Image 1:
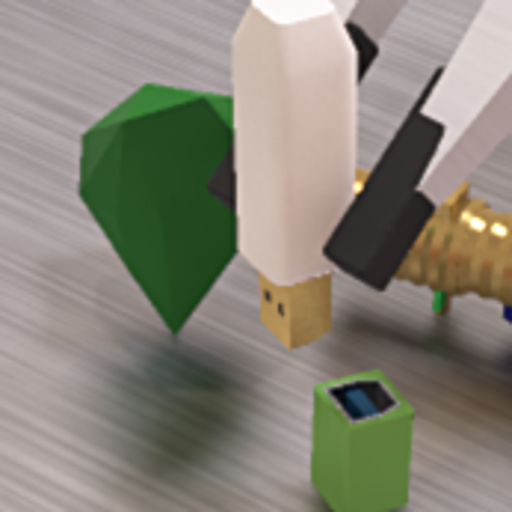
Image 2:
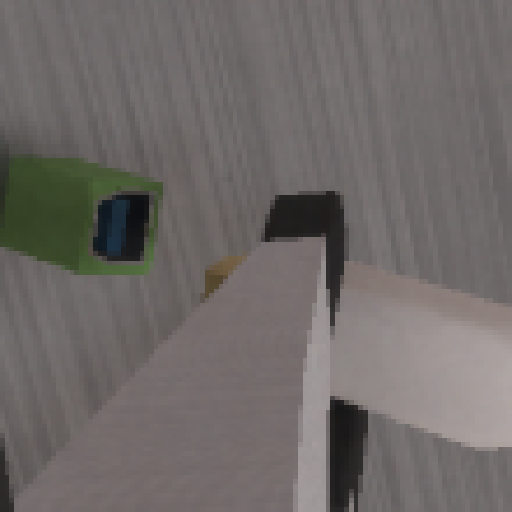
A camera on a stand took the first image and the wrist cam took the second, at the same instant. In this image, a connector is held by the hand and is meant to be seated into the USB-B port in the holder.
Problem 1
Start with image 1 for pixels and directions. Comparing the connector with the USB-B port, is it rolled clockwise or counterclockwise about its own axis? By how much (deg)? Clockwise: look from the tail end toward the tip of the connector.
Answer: 5° counterclockwise

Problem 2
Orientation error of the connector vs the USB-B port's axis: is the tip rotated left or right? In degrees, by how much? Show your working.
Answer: Tip at (298, 328)
30 mm back along its center line: (295, 140)
If it were straight, that would be at (304, 138)
The difference has a component of 8.8 px left
At about 7.71 px/mm, that's 8.8 / 7.71 = 1.1 mm
Its tail end leans asin(1.1 / 30) = 2° that way, so its tip points right
So: 2° right

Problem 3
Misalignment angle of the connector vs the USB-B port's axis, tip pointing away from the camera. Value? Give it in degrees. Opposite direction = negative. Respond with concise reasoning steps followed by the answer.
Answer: Tip at (298, 328)
30 mm back along its center line: (295, 140)
If it were straight, that would be at (304, 138)
The difference has a component of 1.8 px toward the camera
At about 3.87 px/mm, that's 1.8 / 3.87 = 0.5 mm
Its tail end leans asin(0.5 / 30) = 1° that way, so its tip points away from the camera
So: 1

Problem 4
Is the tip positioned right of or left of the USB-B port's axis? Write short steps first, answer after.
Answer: Tip at (298, 328), USB-B port at (363, 399)
Gap along the axis ≈ 10.9 mm
Pushed straight in, it lands at (296, 392)
Its miss has a component of 68.0 px left
Scale that way ≈ 7.11 px/mm
Offset = 68.0 / 7.11 = 9.6 mm
So: Left

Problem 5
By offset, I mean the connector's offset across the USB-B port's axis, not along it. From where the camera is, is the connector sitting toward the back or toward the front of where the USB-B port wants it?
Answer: back

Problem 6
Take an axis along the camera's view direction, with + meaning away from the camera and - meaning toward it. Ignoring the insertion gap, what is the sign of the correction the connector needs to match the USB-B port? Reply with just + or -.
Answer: -
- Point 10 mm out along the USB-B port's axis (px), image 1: (367, 340)
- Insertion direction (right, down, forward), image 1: [-0.09, 0.80, 0.59]
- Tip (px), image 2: (225, 289)
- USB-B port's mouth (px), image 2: (121, 227)
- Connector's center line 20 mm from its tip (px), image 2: (347, 328)
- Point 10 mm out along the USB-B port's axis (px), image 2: (173, 243)
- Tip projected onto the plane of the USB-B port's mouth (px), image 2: (168, 270)

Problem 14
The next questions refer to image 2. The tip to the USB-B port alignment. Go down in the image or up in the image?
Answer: Up

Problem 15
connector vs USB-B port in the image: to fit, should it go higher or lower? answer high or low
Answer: high
